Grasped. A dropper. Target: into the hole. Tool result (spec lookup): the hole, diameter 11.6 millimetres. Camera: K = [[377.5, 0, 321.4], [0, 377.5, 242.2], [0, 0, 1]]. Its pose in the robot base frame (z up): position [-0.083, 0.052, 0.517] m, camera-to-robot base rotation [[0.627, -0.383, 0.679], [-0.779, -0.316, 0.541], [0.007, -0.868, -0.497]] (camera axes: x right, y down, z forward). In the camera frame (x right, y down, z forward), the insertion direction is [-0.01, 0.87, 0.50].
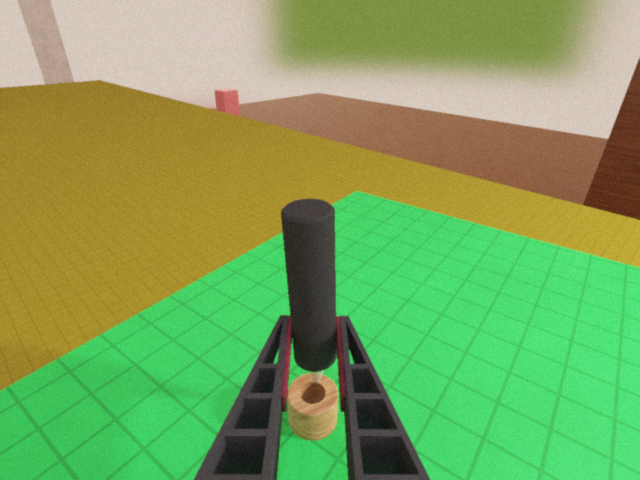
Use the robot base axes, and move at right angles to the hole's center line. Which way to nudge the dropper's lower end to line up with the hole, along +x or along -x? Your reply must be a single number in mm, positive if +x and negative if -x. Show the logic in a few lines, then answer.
Move right ≈ -1.8 mm, along [0.64, -0.77, 0.00]
Move farther from the camera ≈ -0.2 mm, along [0.77, 0.64, 0.00]
x: -1.8 × 0.64 + -0.2 × 0.77 = -1.3 mm
Answer: -1.3

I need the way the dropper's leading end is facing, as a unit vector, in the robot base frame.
[0.02, -0.03, -1.00]

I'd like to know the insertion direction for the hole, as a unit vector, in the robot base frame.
[0.00, 0.00, -1.00]

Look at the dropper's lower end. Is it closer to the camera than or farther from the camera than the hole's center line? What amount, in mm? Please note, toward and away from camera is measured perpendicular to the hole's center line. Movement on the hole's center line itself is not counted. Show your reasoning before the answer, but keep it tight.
Leading end at (316,381), hole at (312,392)
Gap along the axis ≈ 6.9 mm
Pushed straight in, it lands at (316,392)
Its miss has a component of 0.5 px farther from the camera
Scale that way ≈ 1.89 px/mm
Offset = 0.5 / 1.89 = 0.3 mm
Answer: Farther, 0.3 mm

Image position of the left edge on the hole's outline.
(299,392)

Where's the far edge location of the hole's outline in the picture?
(312,381)

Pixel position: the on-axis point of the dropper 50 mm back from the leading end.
(311,289)

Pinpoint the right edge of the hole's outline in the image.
(325,392)

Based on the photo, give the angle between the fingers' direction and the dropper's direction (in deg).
90°

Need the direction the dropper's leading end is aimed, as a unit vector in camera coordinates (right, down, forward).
[0.03, 0.87, 0.50]
